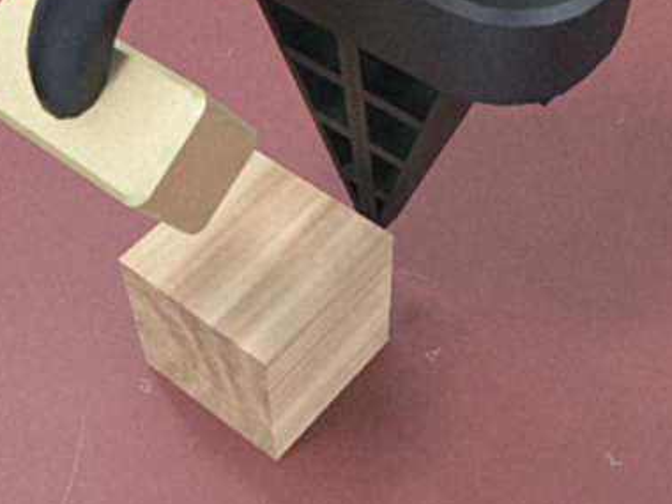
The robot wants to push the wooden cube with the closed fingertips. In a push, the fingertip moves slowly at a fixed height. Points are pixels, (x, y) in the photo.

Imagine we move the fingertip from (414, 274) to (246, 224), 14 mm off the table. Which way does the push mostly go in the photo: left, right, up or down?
left

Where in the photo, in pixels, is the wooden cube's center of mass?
(262, 302)

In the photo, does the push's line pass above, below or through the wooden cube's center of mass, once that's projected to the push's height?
Above it

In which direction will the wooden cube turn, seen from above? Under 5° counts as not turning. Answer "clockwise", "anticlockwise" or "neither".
anticlockwise
